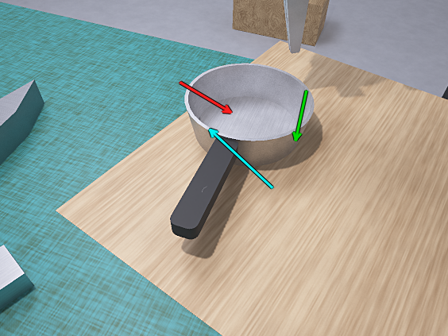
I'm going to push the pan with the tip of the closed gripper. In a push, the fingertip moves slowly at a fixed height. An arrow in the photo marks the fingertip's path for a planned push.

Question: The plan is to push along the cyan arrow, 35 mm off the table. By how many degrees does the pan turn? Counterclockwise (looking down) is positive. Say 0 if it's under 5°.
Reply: -26
